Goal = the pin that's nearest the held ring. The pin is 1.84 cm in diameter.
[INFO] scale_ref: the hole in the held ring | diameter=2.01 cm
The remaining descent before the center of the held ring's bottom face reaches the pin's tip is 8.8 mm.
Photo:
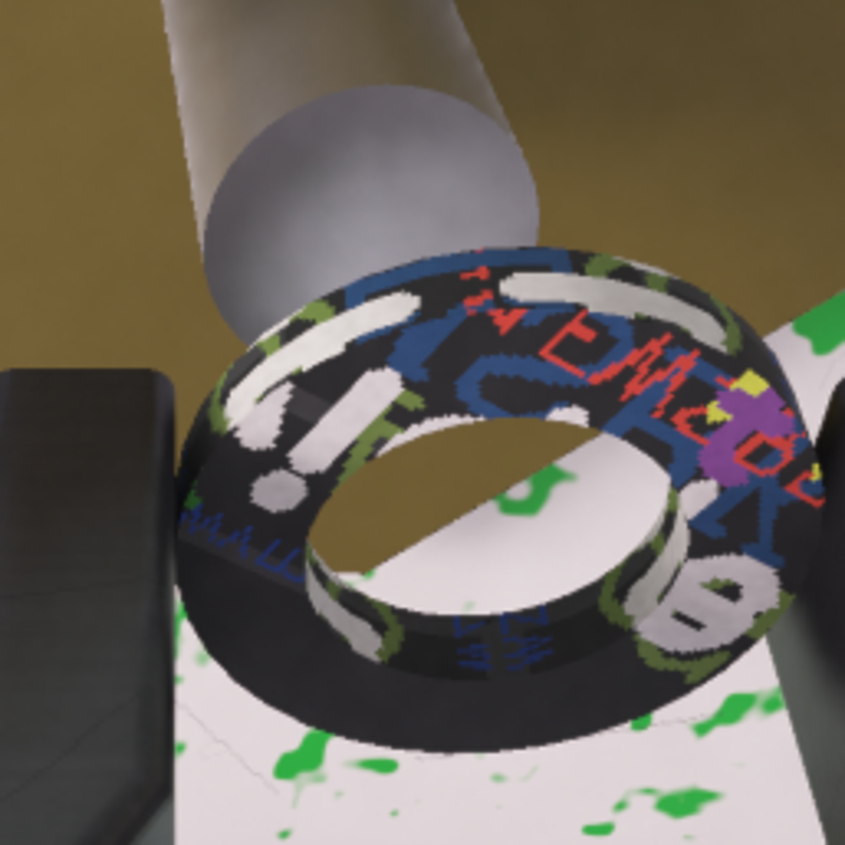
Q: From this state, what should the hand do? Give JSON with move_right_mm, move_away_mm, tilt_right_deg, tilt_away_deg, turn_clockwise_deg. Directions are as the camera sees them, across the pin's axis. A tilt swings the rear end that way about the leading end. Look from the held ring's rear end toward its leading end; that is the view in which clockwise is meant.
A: {"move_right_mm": -1.7, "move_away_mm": -11.9, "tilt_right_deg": 6, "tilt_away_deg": -5, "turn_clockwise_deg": 0}
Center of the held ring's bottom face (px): (483, 493)
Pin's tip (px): (371, 242)
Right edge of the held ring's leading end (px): (799, 420)
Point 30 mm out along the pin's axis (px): (479, 603)
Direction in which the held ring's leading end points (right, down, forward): [0.00, -0.73, 0.69]
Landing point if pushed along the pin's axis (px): (453, 401)
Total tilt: 8°
